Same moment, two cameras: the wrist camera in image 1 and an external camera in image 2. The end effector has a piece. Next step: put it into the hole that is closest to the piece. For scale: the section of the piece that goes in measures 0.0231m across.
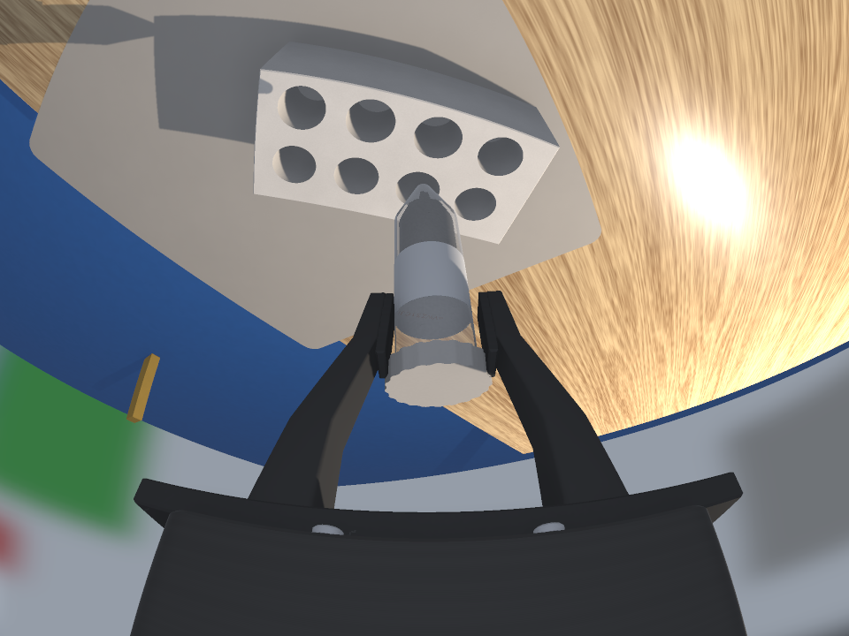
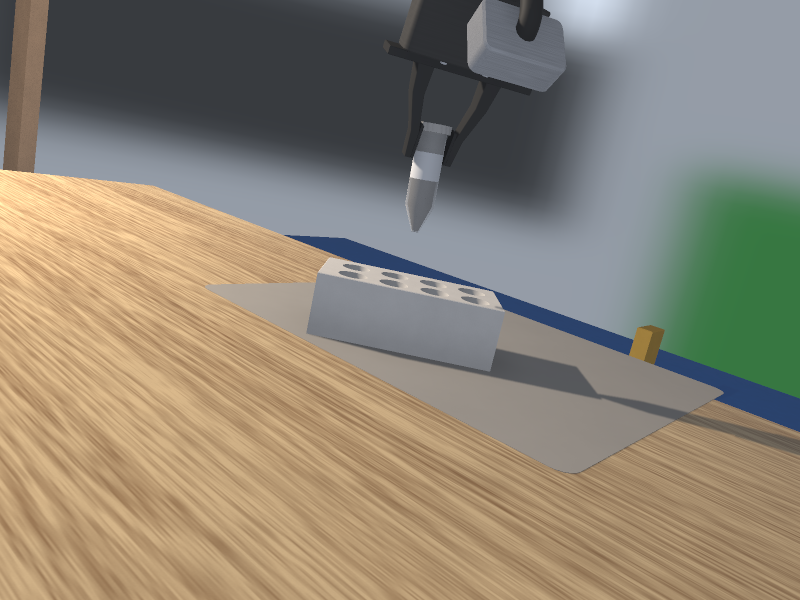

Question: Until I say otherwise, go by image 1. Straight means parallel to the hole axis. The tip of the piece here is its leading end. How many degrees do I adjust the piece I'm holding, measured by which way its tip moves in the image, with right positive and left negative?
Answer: 2°
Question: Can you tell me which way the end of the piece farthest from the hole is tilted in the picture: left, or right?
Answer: Right
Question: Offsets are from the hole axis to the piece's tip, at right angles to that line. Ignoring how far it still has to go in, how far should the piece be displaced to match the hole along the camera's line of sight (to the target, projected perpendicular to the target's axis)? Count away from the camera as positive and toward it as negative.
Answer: +1.0 mm
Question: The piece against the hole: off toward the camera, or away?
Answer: toward the camera
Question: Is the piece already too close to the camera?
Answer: Yes
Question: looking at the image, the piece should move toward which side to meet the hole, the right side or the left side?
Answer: the right side
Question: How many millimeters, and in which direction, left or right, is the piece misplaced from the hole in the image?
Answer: 8.0 mm, left
